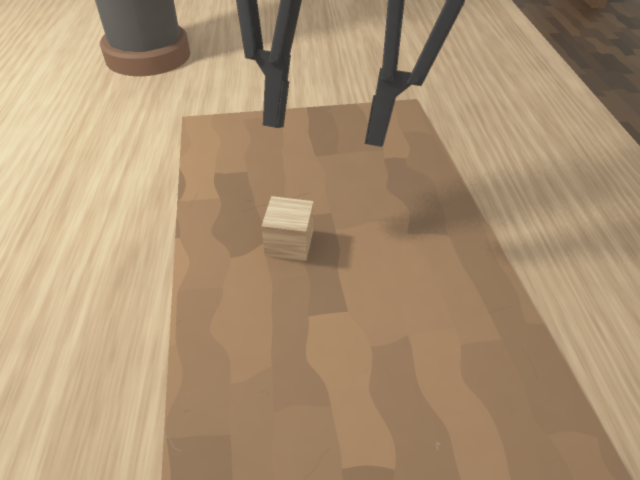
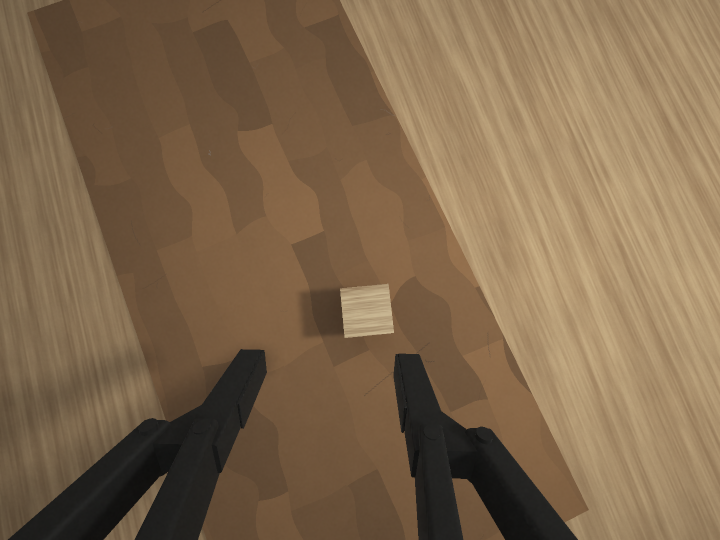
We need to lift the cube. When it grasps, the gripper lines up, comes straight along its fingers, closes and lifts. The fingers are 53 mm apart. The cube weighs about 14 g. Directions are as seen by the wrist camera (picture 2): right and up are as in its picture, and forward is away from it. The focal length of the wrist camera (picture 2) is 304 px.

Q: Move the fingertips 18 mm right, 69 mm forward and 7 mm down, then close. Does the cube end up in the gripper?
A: No

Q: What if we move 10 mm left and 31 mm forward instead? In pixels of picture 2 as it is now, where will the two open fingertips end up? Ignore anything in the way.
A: (264, 343) and (367, 346)

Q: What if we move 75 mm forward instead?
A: (301, 327) and (381, 329)

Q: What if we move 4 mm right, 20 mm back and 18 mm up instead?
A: (258, 325) and (410, 329)

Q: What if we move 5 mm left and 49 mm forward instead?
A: (283, 335) and (375, 338)

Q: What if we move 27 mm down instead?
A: (265, 427) and (394, 430)

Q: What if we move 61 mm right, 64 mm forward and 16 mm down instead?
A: (395, 355) and (479, 357)

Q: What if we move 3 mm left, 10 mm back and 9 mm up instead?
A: (249, 346) and (389, 350)
